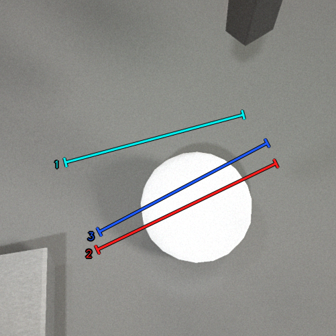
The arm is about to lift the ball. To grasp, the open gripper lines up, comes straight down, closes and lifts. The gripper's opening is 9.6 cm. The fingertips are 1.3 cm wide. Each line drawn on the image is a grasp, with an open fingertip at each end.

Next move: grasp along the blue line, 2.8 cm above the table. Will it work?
Yes
